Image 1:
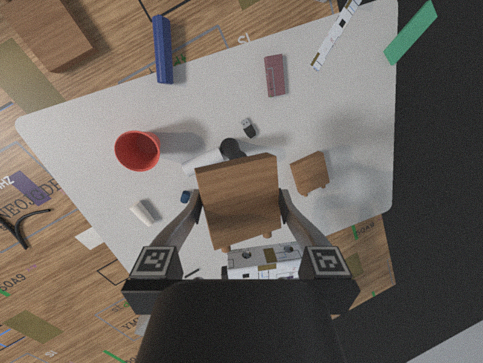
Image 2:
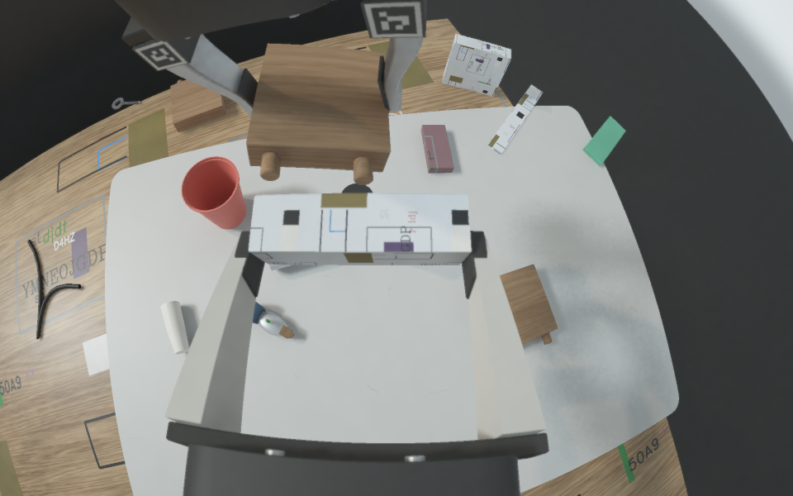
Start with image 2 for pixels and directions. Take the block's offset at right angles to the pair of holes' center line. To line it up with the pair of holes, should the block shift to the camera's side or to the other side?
the camera's side

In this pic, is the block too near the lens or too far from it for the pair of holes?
Too far

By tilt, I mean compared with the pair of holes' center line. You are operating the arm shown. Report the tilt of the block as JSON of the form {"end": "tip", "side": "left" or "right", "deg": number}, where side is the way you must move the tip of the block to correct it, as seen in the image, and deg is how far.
{"end": "tip", "side": "left", "deg": 2}

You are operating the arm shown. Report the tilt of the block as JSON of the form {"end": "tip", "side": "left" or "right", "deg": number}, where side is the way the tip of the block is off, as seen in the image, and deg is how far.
{"end": "tip", "side": "right", "deg": 2}

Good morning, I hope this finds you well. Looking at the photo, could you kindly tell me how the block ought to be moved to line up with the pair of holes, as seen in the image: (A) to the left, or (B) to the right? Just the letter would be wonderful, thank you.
B

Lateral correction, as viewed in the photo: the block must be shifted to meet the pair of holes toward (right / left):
Right

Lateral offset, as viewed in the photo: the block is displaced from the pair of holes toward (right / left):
Left

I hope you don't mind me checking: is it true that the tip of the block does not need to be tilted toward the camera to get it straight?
Yes
